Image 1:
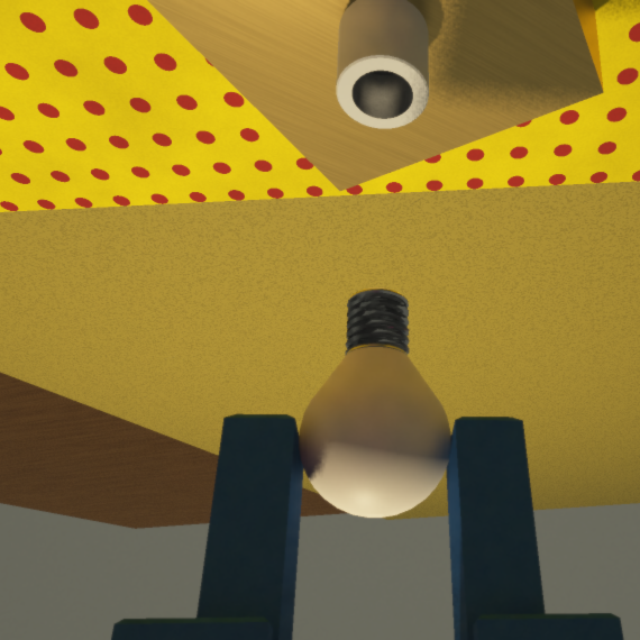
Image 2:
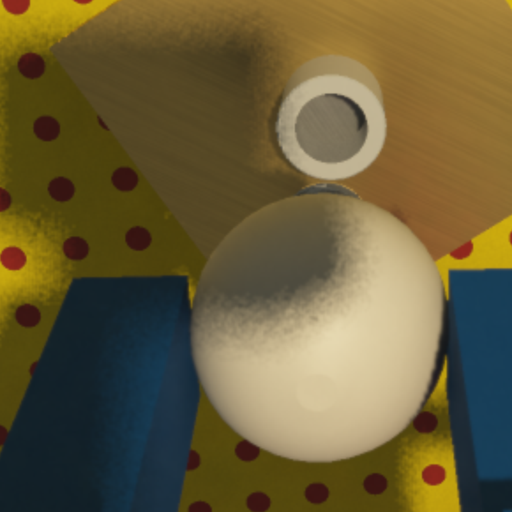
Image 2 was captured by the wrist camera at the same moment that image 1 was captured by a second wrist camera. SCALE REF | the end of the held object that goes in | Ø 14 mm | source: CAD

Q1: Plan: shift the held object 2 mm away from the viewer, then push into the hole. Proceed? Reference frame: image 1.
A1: Not yet. That move goes the wrong way. Move the held object 2 mm toward the viewer. Then push it straight in.
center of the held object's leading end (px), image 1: (378, 302)
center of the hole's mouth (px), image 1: (382, 95)
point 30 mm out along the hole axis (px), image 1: (380, 200)
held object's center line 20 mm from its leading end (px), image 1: (376, 386)
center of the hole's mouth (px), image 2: (331, 128)
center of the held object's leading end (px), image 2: (326, 223)
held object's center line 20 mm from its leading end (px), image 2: (323, 279)
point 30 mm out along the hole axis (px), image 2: (328, 177)
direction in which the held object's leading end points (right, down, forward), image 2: [-0.03, -0.23, 0.97]
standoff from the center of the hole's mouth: 55 mm
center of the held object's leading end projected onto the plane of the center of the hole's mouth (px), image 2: (331, 120)
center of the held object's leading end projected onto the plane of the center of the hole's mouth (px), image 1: (382, 101)
